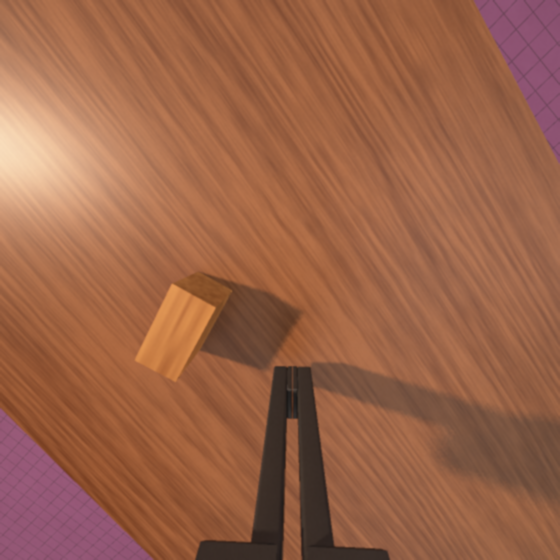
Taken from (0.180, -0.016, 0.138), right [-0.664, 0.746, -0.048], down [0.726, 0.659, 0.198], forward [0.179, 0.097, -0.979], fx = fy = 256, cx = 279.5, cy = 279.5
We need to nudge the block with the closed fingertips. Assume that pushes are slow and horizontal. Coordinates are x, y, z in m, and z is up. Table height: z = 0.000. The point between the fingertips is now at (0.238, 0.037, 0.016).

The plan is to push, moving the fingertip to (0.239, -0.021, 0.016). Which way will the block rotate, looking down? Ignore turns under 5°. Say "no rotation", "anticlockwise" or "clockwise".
anticlockwise

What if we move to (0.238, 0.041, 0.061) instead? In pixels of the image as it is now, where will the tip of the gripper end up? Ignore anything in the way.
(300, 458)
